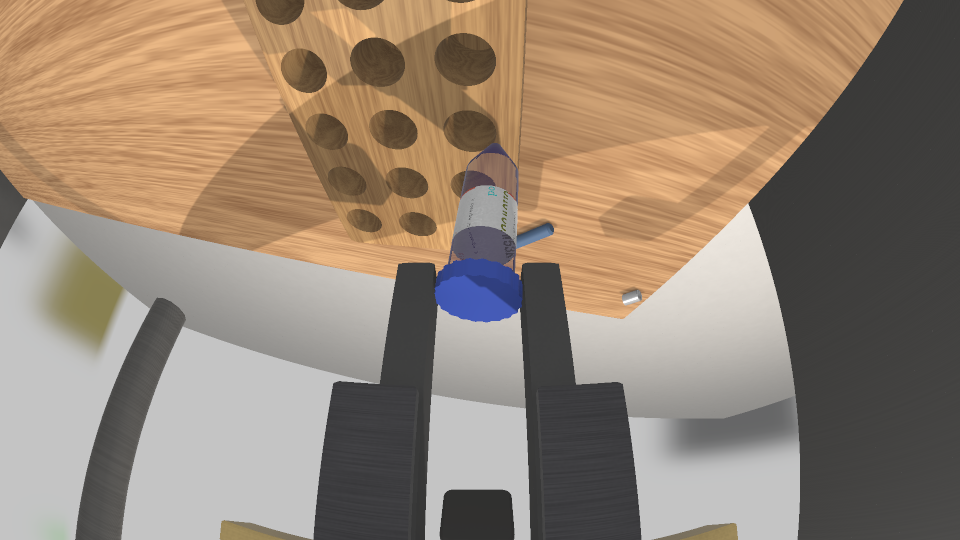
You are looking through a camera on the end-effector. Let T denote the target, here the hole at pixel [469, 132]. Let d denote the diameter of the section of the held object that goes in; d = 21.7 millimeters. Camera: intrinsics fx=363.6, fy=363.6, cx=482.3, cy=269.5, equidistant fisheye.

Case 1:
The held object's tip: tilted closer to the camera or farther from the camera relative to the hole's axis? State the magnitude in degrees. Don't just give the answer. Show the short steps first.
If it were straight, the held object would be seen about 40° from end-on
It's seen about 35° from end-on
Its back end leans 40 - 35 = 5° closer to the camera, so its tip points farther from the camera
So: 5° farther

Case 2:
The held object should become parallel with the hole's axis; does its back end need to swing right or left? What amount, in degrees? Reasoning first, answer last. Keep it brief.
Tip at [495, 147]
50 mm back along its center line: [485, 228]
If it were straight, that would be at [480, 236]
The difference has a component of 3.0 px right
At about 2.8 px/mm, that's 3.0 / 2.8 = 1.1 mm
Its back end leans asin(1.1 / 50) = 1° that way, so its tip points left
So: 1° left

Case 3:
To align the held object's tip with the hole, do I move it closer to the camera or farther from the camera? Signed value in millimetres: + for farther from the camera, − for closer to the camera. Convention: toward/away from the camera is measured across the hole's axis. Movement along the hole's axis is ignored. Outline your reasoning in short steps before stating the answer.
Tip at [495, 147], hole at [469, 132]
Gap along the axis ≈ 0.4 mm
Pushed straight in, it lands at [495, 147]
Its miss has a component of 9.7 px farther from the camera
Scale that way ≈ 1.71 px/mm
Offset = 9.7 / 1.71 = 5.7 mm
So: -5.7

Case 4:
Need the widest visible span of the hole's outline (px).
53

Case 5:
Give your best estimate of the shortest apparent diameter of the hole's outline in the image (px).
41

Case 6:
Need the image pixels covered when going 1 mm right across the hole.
2.3

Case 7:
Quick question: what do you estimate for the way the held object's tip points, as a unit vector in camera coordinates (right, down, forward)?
[0.09, -0.80, 0.59]
